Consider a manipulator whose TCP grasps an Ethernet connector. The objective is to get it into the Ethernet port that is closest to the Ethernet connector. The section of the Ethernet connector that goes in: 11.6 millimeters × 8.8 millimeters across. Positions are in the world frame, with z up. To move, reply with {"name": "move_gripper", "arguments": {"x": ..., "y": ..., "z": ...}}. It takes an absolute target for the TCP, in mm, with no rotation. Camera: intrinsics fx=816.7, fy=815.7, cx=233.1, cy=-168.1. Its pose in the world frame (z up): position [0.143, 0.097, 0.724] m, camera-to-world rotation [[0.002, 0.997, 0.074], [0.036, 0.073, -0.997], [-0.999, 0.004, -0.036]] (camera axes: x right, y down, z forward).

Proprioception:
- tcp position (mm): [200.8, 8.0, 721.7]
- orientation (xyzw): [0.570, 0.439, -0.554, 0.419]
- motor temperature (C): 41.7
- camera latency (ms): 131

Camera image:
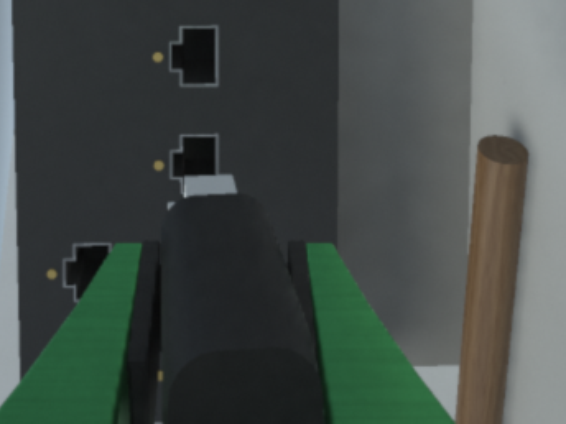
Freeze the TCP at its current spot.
{"name": "move_gripper", "arguments": {"x": 200.8, "y": 8.0, "z": 721.7}}
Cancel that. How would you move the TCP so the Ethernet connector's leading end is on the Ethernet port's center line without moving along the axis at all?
{"name": "move_gripper", "arguments": {"x": 200.0, "y": 8.0, "z": 723.4}}
